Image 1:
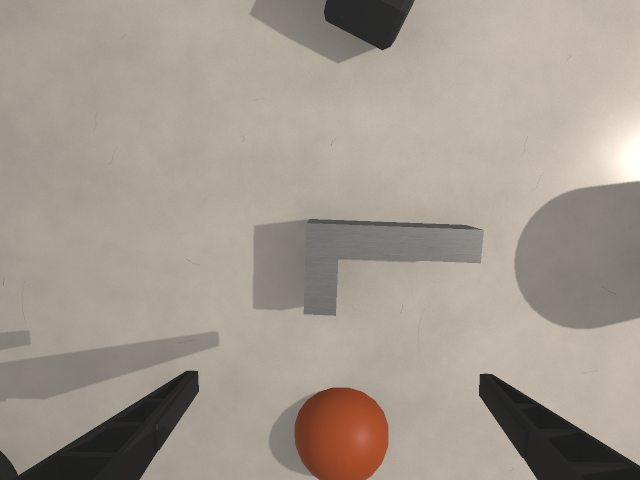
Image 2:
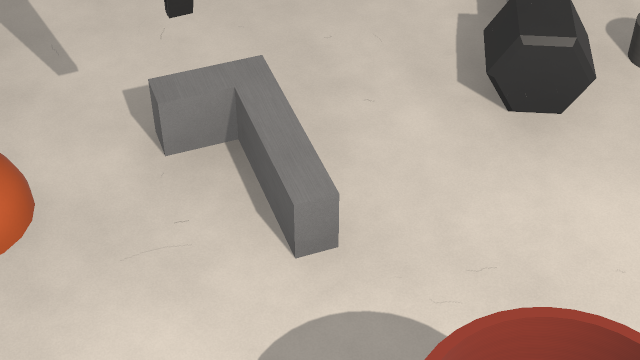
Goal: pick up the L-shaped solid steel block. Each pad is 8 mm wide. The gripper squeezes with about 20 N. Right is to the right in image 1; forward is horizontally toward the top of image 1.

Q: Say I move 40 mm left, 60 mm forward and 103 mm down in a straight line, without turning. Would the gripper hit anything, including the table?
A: Yes
